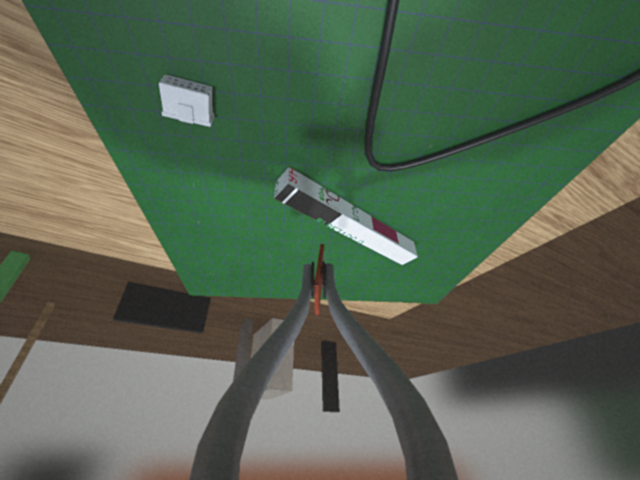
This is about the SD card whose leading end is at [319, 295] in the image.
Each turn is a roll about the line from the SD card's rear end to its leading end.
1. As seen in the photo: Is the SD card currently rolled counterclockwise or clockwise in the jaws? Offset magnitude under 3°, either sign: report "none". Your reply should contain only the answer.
Clockwise

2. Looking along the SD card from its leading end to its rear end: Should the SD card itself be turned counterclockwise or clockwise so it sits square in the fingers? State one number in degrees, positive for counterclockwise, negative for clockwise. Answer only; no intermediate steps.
-8

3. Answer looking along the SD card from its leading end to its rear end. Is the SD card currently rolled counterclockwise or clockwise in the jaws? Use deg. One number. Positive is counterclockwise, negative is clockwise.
8

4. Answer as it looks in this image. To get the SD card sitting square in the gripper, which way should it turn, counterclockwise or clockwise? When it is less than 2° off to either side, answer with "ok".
Counterclockwise
